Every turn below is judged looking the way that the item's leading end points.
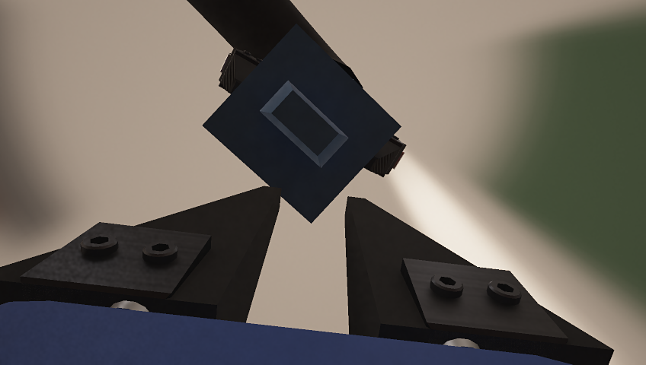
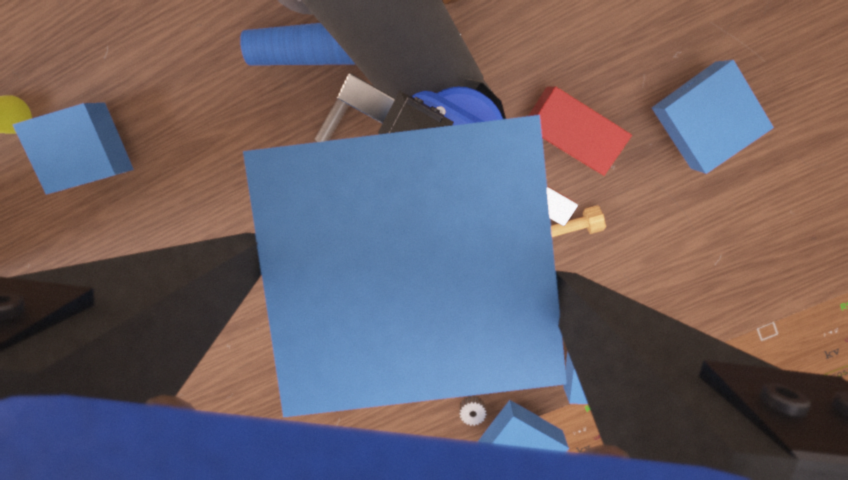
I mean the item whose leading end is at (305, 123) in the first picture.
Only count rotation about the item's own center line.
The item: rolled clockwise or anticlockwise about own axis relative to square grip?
Anticlockwise

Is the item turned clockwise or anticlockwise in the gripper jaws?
Anticlockwise

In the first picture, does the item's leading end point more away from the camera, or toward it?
Toward
